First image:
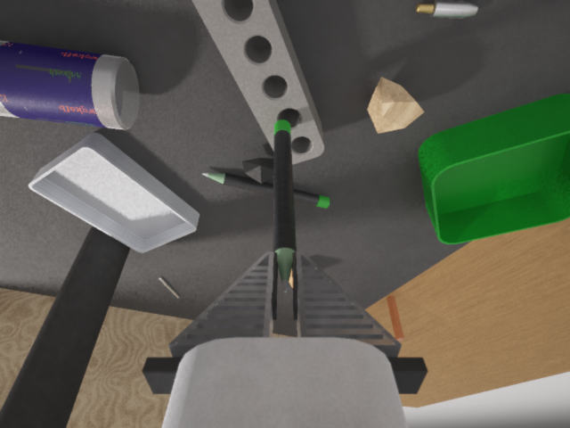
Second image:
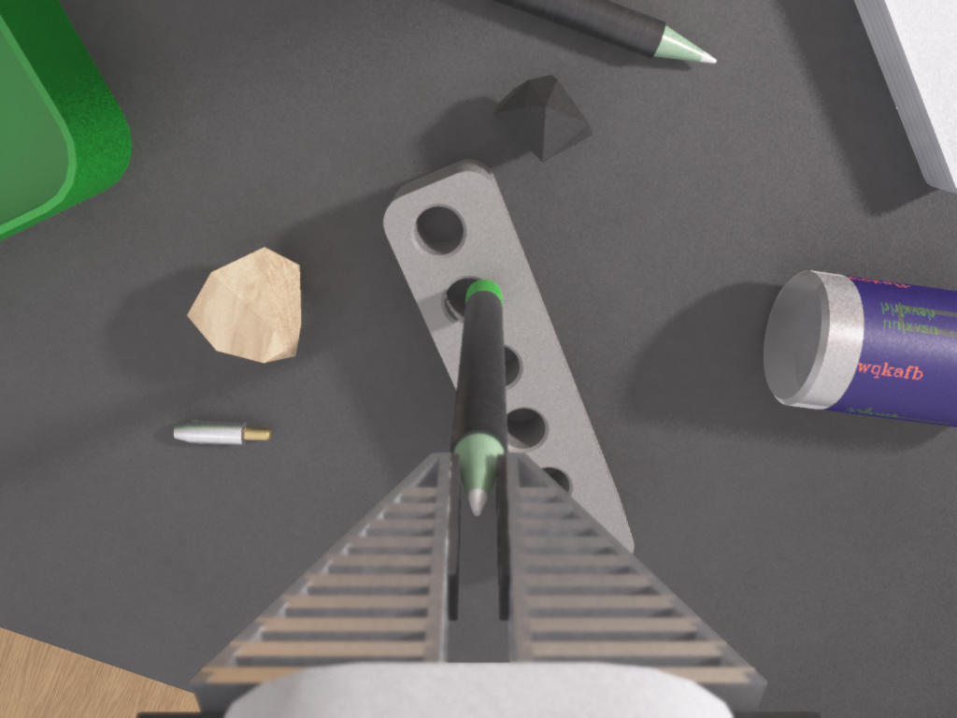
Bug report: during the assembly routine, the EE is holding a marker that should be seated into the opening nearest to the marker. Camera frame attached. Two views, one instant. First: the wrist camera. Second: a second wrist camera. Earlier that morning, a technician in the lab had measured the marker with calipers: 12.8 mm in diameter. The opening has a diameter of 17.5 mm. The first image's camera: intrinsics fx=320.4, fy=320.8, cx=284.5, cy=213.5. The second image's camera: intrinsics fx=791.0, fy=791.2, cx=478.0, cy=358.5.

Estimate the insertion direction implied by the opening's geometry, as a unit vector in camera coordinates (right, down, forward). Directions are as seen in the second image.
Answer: [0.00, -0.36, 0.93]
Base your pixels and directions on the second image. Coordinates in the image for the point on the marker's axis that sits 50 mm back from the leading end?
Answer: (482, 345)
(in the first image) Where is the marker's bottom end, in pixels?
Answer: (282, 126)
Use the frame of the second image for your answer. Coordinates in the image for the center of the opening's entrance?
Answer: (468, 302)
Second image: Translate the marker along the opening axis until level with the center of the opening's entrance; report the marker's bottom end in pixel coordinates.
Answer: (484, 292)
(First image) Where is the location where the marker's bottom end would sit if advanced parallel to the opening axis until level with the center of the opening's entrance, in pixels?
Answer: (282, 123)
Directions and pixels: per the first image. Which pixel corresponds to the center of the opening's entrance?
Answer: (289, 119)
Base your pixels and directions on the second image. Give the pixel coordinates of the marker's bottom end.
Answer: (484, 296)
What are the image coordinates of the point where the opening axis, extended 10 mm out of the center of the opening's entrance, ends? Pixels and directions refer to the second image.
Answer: (468, 310)
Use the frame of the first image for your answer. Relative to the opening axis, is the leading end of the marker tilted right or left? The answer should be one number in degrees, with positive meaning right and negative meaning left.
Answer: -1
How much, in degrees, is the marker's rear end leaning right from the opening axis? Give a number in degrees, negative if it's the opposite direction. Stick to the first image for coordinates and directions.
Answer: 1
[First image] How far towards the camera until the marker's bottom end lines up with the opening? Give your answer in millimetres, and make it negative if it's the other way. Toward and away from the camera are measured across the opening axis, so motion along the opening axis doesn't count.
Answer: 3.5
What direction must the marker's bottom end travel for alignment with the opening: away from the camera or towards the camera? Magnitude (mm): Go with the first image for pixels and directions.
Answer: Towards, 3.5 mm
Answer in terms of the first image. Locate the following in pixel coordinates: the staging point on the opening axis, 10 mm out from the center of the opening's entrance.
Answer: (289, 126)
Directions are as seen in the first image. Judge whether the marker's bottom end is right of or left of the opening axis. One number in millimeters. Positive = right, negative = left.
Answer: -5.7
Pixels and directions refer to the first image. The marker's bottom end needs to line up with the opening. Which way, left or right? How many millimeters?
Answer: Right, 5.7 mm
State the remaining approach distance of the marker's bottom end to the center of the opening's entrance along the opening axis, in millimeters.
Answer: 4.0 mm
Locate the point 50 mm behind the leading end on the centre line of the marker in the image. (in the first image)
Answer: (283, 168)
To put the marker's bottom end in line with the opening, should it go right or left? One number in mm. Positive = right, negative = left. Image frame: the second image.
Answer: -5.7
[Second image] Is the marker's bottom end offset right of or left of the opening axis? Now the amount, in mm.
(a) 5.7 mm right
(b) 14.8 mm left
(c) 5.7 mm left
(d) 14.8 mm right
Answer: a
